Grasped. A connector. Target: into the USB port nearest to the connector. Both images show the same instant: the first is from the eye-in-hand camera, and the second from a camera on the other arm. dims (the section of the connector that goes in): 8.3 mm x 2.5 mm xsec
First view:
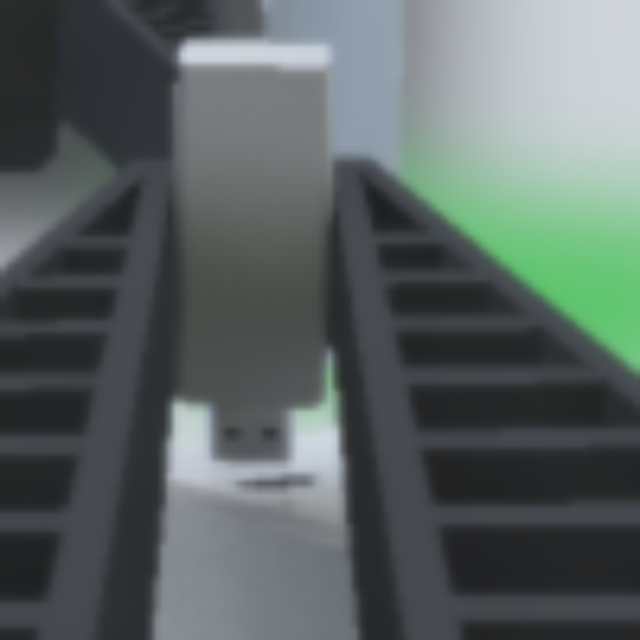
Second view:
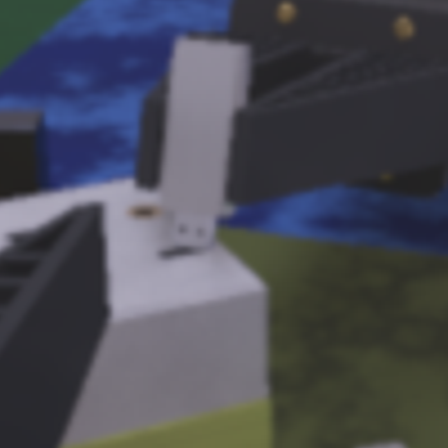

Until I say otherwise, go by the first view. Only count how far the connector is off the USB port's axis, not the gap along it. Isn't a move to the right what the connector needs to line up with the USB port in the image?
Yes

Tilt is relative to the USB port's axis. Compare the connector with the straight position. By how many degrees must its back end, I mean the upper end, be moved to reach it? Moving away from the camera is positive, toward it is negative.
+17°

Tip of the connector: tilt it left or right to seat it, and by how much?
Left by 2°

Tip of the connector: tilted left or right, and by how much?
Right by 2°

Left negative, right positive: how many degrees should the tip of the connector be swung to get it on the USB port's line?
-2°

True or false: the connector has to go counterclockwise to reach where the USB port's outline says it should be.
True.
